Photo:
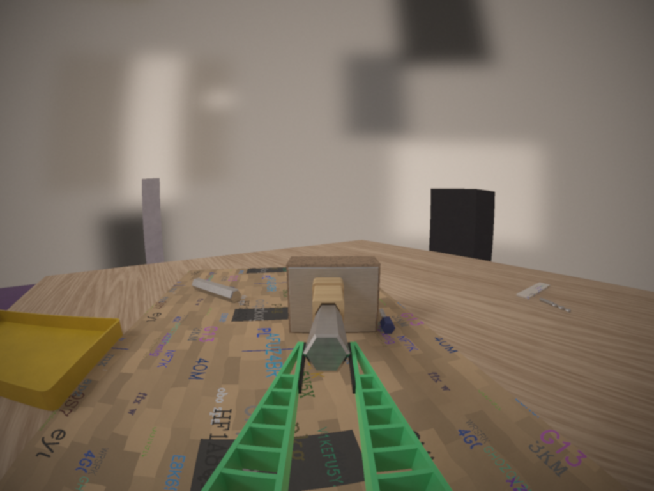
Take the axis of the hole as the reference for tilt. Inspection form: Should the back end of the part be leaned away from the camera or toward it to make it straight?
The back end should be leaned 13° away from the camera.

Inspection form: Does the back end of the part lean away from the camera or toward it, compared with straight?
The back end leans 13° toward the camera.
